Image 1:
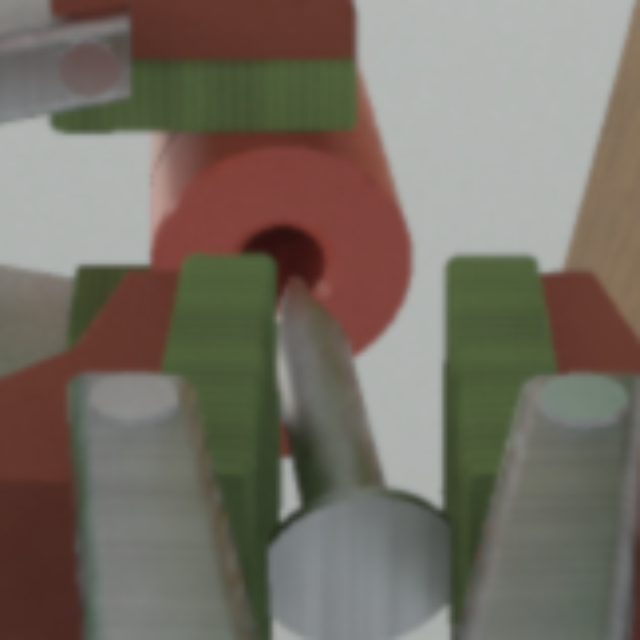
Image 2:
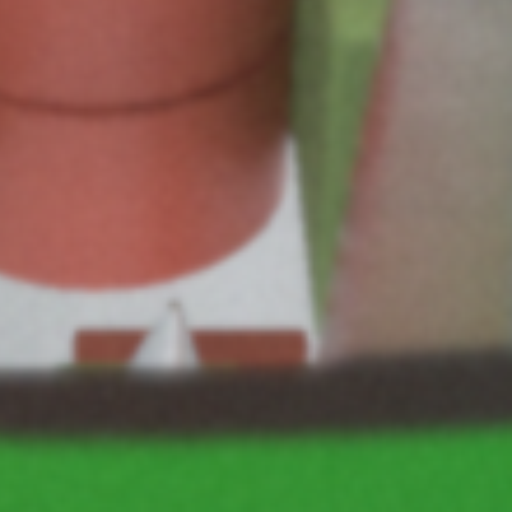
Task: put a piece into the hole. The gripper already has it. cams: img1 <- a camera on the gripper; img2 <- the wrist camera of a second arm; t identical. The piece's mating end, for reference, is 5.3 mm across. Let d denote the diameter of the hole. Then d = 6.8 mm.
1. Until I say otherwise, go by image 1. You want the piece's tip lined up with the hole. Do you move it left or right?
Left
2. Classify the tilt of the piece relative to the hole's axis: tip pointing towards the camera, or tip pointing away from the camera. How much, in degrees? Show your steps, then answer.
If it were straight, the piece would be seen about 28° from end-on
It's seen about 34° from end-on
Its back end leans 34 - 28 = 6° away from the camera, so its tip points towards the camera
=> 6° towards
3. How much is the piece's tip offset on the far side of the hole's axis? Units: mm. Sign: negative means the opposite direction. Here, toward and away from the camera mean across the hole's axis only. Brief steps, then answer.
Image 1: tip at [294, 280], hole at [282, 269]
Image 2: tip at [175, 305], hole at [96, 172]
Let g be the gap along the axis, d the offset away from image 1's camera, and s the offset to the right in image 1
s ≈ 0.7 mm
In image 1 it looks 0.9 mm out along the axis: 0.47 g + 0.88 d = 0.9
In image 2 it looks 7.8 mm out along the axis: 0.78 g - 0.09 d - 0.63 s = 7.8
Solving: g = 10.1 mm, d = -4.4 mm
=> -4.4
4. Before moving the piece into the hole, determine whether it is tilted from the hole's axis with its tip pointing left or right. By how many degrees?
2° left
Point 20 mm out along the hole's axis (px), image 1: [303, 404]
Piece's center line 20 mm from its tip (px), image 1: [333, 453]
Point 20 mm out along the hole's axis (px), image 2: [97, 425]
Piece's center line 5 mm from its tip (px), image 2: [165, 363]
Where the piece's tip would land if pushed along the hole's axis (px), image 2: [177, 170]
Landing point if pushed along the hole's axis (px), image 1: [284, 219]
